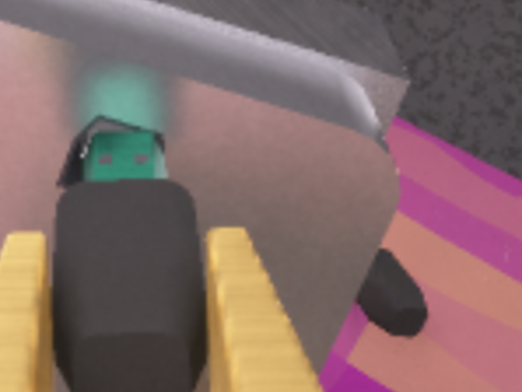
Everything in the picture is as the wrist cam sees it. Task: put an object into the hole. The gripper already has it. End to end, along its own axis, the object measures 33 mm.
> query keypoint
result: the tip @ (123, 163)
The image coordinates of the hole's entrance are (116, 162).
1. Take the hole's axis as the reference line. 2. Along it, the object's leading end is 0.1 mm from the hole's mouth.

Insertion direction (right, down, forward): [0.04, -0.33, 0.94]
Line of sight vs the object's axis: 29°
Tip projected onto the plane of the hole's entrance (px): (123, 162)
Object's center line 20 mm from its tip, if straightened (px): (127, 281)
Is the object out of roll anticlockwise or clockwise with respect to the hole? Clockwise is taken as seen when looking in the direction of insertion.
Anticlockwise
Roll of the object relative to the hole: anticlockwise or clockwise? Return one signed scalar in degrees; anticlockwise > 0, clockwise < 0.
21
